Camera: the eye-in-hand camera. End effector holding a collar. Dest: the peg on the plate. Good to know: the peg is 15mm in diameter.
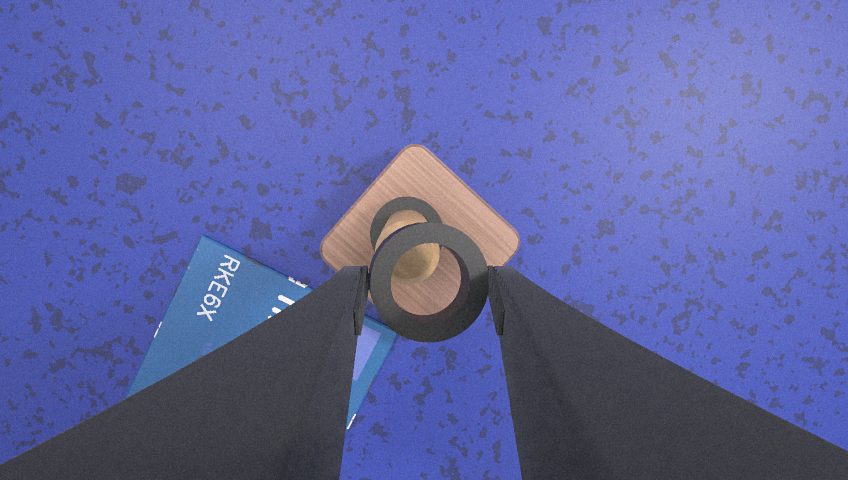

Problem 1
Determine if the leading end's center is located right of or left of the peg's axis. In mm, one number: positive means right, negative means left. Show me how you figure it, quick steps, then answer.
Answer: Leading end at [424, 278], peg at [407, 253]
Gap along the axis ≈ 12.1 mm
Pushed straight on, it lands at [422, 269]
Its miss has a component of 15.3 px right
Scale that way ≈ 4.37 px/mm
Offset = 15.3 / 4.37 = 3.5 mm
Answer: 3.5
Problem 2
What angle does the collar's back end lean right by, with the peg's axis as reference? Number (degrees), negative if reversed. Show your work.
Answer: Leading end at [424, 278]
10 mm back along its center line: [432, 284]
If it were straight, that would be at [426, 287]
The difference has a component of 6.2 px right
At about 5.28 px/mm, that's 6.2 / 5.28 = 1.2 mm
Its back end leans asin(1.2 / 10) = 7° that way, so its leading end points left
Answer: 7
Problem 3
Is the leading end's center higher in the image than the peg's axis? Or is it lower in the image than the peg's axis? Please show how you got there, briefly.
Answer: Leading end at [424, 278], peg at [407, 253]
Gap along the axis ≈ 12.1 mm
Pushed straight on, it lands at [422, 269]
Its miss has a component of 15.5 px down in the image
Scale that way ≈ 4.32 px/mm
Offset = 15.5 / 4.32 = 3.6 mm
Answer: lower
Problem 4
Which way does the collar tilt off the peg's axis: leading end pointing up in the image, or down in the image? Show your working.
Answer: Leading end at [424, 278]
10 mm back along its center line: [432, 284]
If it were straight, that would be at [426, 287]
The difference has a component of 3.0 px up in the image
At about 5.19 px/mm, that's 3.0 / 5.19 = 0.6 mm
Its back end leans asin(0.6 / 10) = 3° that way, so its leading end points down in the image
Answer: down
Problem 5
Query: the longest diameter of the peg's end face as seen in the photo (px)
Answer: 51
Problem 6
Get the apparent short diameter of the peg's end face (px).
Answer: 50
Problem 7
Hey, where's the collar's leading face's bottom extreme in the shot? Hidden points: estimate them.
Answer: [424, 333]
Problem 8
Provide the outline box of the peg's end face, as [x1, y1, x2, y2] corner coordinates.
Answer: [381, 228, 432, 278]
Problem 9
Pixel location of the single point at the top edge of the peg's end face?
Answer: [407, 228]
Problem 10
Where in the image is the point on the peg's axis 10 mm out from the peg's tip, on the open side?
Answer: [407, 259]
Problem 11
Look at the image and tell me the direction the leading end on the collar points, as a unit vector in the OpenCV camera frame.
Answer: [-0.14, -0.07, 0.99]
